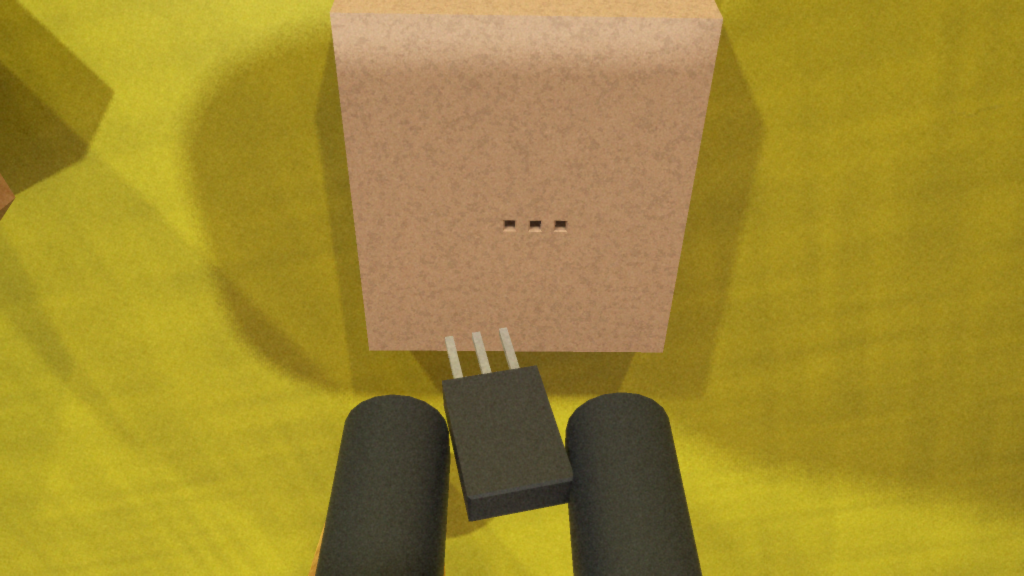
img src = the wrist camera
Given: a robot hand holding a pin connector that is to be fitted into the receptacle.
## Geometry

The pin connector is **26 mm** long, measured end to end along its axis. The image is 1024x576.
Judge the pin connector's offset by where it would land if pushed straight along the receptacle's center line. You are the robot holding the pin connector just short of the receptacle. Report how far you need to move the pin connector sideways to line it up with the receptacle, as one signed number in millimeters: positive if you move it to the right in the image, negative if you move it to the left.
+8.0 mm
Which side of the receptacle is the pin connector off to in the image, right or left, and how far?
Left, 8.0 mm
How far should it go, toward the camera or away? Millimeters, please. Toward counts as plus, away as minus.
+5.7 mm
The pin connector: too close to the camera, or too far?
Too far
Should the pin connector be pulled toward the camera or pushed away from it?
pulled
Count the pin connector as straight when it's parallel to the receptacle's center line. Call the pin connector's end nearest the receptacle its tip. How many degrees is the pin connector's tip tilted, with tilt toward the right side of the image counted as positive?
-12°
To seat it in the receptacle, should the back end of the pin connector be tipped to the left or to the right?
left
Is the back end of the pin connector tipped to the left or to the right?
right
